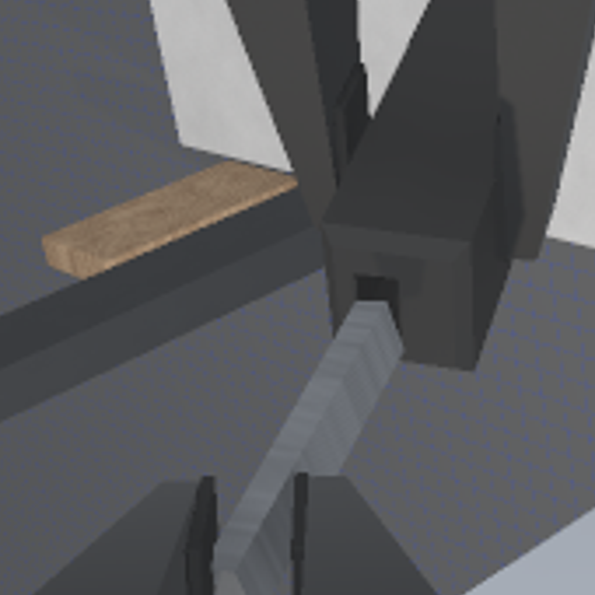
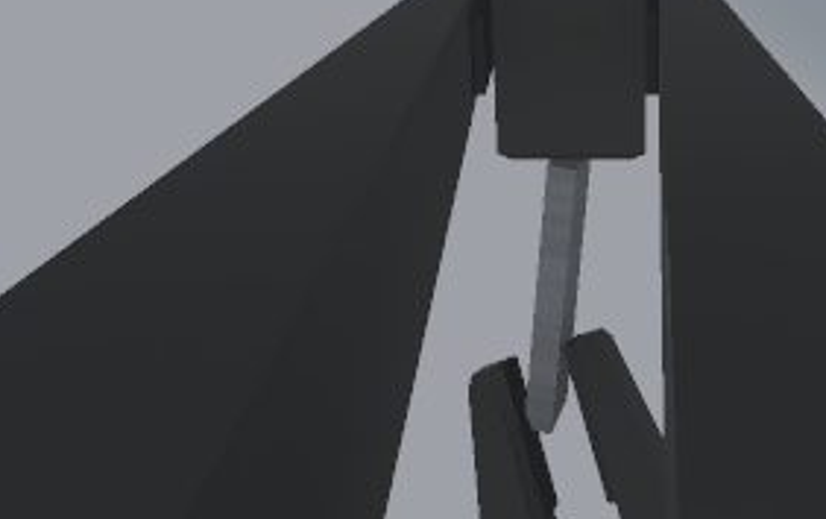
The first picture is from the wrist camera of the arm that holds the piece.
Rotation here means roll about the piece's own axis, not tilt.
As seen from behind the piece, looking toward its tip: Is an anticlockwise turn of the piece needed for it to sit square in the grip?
No
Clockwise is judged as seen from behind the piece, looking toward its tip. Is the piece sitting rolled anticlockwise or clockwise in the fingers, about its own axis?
Anticlockwise
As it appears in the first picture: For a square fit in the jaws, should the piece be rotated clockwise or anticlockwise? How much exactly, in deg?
17 degrees clockwise
